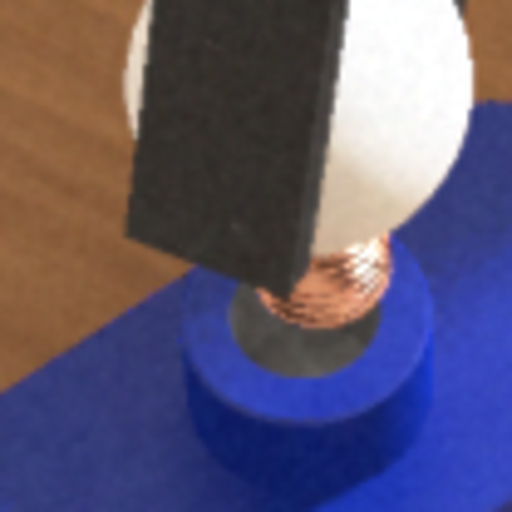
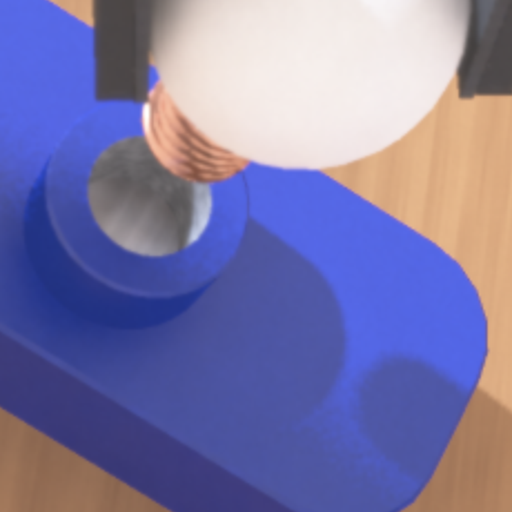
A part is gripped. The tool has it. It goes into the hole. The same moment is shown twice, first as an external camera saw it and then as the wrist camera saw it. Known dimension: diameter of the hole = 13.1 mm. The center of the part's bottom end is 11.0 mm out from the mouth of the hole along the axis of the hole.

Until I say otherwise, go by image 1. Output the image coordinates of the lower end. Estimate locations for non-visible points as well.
[322, 269]
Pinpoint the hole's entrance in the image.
[305, 312]
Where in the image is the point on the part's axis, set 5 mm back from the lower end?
[318, 237]
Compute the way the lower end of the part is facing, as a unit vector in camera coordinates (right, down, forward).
[0.01, 0.62, 0.78]
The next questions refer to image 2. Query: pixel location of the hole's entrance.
[149, 195]
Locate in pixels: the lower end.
[198, 128]
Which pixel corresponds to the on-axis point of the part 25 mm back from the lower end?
[294, 19]
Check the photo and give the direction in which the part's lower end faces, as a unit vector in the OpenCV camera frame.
[-0.28, 0.24, 0.93]
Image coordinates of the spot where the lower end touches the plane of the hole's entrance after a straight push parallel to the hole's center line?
[168, 170]
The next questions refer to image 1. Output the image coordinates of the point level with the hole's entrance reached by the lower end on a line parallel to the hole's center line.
[326, 342]
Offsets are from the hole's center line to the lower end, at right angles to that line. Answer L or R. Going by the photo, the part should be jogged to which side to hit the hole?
L
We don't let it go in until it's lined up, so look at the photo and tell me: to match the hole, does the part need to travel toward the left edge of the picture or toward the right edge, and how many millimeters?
Toward the left edge, 1.7 mm
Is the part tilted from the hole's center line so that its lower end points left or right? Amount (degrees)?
Right, 2°
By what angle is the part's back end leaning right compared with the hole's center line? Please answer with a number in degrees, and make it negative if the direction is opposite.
-2
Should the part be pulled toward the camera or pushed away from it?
pushed
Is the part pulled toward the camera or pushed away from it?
pulled
